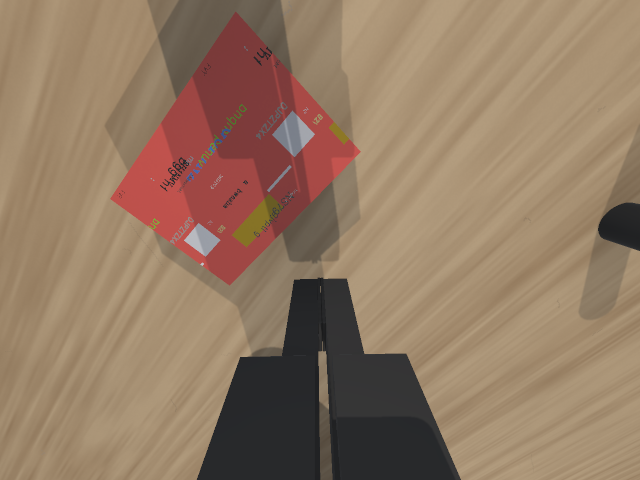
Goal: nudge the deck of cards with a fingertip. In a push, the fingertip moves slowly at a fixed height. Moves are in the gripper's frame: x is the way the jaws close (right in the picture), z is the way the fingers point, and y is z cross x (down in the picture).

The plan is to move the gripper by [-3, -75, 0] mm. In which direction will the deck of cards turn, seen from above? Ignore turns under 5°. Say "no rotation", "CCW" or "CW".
CCW

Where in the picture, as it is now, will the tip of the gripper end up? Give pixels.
[310, 122]

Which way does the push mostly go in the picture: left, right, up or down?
up

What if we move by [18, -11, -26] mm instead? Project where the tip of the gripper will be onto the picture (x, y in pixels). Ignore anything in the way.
[369, 303]
